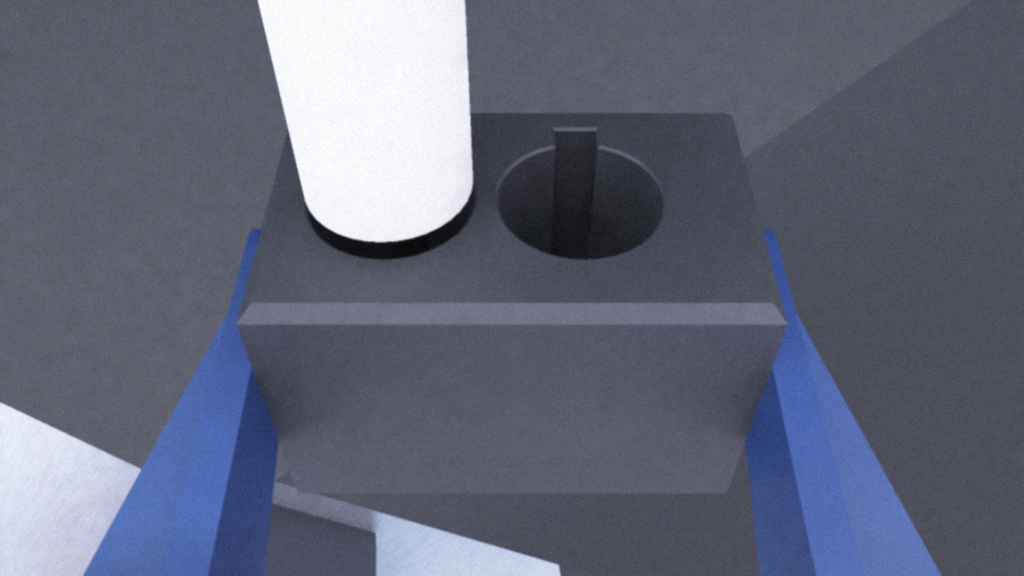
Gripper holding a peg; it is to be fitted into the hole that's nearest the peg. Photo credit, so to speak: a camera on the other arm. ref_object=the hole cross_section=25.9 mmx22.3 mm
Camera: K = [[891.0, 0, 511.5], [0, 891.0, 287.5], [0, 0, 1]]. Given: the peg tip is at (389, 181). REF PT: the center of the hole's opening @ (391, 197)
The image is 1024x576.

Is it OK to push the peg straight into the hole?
Yes. It's lined up and straight, so slide it straight in.
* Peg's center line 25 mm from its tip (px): (365, 12)
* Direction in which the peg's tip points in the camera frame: [0.00, 0.66, 0.75]
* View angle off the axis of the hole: 48 degrees
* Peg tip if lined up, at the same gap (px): (389, 181)
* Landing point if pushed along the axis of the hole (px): (391, 197)
